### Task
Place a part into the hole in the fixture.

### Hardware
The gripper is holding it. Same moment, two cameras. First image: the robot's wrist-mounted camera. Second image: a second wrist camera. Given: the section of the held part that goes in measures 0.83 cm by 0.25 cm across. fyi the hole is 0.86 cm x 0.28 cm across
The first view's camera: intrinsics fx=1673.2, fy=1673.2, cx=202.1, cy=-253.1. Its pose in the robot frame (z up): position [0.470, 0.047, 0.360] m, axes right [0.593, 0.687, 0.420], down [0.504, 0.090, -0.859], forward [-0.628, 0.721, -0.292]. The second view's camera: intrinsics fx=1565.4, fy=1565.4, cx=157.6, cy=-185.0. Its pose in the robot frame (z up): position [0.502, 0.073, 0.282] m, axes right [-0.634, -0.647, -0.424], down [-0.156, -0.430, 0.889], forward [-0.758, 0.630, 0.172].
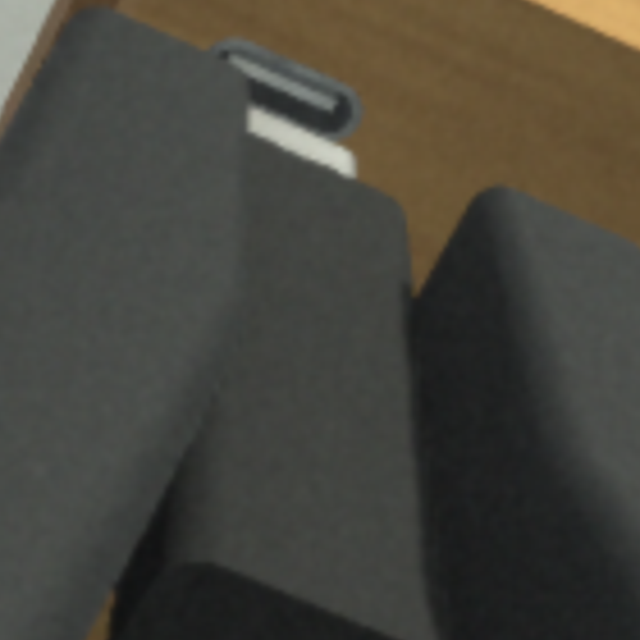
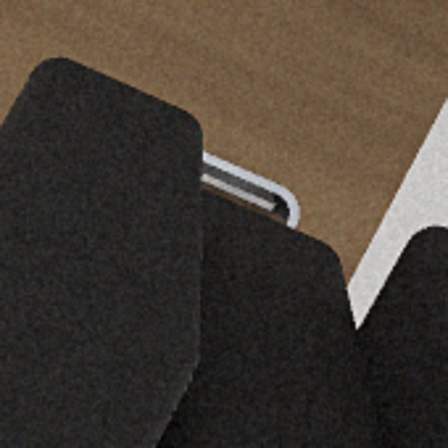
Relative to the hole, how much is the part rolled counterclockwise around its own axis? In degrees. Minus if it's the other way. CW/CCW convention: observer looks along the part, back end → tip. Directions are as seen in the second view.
-0.1
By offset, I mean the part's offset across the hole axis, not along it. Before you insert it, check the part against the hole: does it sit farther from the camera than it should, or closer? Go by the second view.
Closer
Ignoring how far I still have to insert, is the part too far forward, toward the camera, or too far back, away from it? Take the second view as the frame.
It's too far forward.
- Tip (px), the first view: (285, 142)
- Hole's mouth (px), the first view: (281, 90)
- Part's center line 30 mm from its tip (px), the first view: (279, 559)
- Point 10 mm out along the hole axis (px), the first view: (280, 186)
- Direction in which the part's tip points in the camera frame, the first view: [0.05, -0.30, 0.95]
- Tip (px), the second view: (222, 209)
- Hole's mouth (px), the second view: (224, 194)
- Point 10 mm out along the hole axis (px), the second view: (231, 271)
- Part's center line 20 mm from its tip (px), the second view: (239, 398)
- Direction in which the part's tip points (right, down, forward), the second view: [0.00, -0.19, 0.98]
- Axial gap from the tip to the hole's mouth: 4.1 mm
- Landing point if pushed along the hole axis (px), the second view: (220, 180)
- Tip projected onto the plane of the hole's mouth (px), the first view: (286, 104)
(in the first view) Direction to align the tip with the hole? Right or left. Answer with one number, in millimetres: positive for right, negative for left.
-0.3
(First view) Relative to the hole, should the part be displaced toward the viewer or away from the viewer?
Toward the viewer
